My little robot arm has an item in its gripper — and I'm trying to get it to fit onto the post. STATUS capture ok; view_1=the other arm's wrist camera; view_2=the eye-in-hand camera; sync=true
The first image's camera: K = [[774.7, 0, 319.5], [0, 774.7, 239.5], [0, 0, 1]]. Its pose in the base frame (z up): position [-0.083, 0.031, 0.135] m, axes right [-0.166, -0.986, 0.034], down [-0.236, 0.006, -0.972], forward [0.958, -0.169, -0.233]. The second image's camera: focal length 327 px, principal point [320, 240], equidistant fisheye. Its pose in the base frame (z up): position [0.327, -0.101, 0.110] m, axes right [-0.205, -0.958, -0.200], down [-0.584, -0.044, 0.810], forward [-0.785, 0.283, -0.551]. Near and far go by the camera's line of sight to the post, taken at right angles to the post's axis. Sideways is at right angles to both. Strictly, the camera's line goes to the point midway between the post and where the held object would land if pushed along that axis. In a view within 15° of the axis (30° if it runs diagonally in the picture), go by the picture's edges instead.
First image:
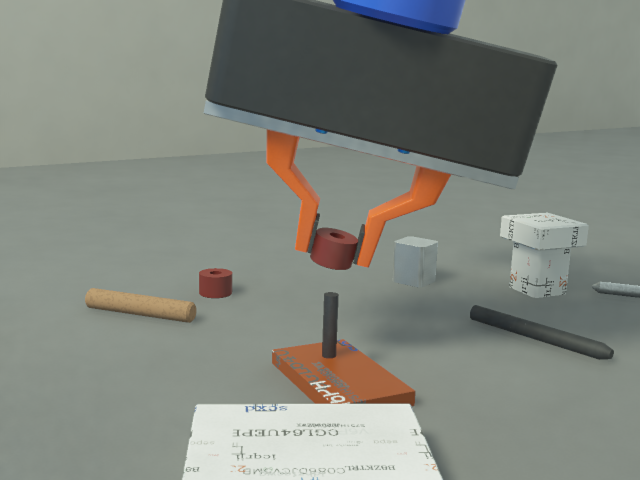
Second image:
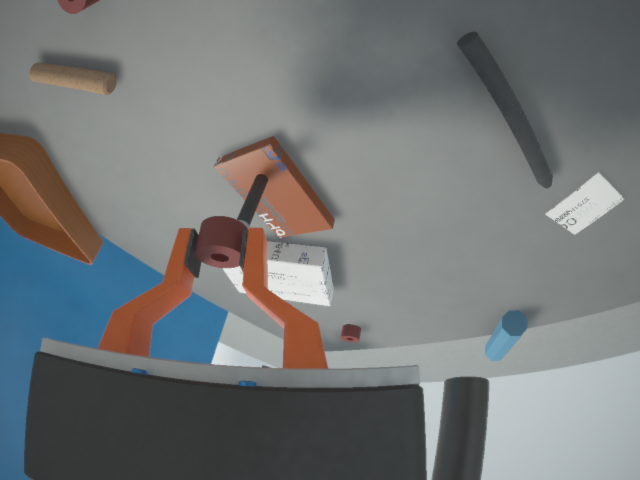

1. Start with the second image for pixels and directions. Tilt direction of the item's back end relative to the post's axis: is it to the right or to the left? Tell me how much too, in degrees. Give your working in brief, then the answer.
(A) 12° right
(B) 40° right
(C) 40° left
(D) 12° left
Leading end at [224, 228]
10 mm back along its center line: [220, 252]
If it were straight, that would be at [215, 250]
The difference has a component of 5.7 px to the right
At about 2.67 px/mm, that's 5.7 / 2.67 = 2.1 mm
Its back end leans asin(2.1 / 10) = 12° that way, so its leading end points to the left
Answer: A
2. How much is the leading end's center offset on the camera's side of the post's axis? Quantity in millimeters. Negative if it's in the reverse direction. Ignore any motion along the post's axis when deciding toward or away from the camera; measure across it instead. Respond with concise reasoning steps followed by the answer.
The second image: leading end at [224, 228], post at [242, 224]
The first image: leading end at [330, 261], post at [331, 294]
Let g be the gap along the axis, d the offset away from the second image's camera, and s the offset to the right in the second image
s ≈ -6.0 mm
In the second image it looks 4.2 mm out along the axis: 0.85 g + 0.53 d + 0.01 s = 4.2
In the first image it looks 14.3 mm out along the axis: 0.95 g - 0.27 d - 0.13 s = 14.3
Solving: g = 11.3 mm, d = -10.2 mm
Answer: 10.2
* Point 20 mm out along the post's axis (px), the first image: [333, 249]
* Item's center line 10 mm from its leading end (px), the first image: [336, 240]
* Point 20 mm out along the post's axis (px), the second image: [226, 264]
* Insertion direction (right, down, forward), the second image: [0.20, -0.81, 0.55]
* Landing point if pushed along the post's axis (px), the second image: [234, 206]
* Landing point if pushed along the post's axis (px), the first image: [329, 286]
